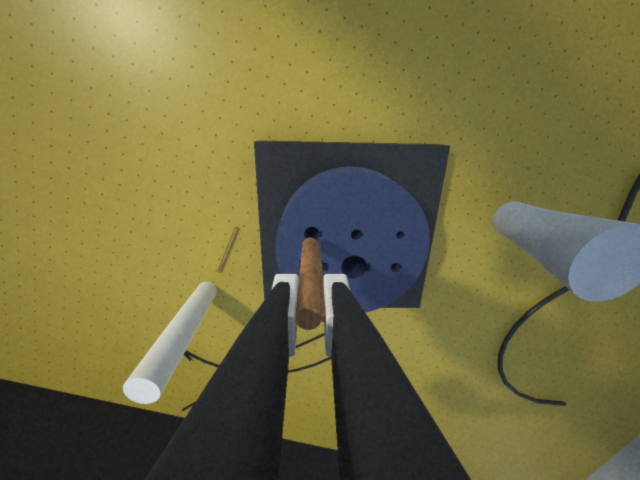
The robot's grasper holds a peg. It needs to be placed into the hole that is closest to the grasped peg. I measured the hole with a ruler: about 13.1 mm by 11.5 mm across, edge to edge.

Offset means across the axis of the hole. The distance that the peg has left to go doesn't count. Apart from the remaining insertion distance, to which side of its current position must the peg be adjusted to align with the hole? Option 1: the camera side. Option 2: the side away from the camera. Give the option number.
1
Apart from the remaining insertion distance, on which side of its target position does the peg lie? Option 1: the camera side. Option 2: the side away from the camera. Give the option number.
2
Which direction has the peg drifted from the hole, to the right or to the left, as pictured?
It has drifted to the left.
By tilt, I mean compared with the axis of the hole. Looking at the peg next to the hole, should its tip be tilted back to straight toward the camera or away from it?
Its tip should be tilted back toward the camera.
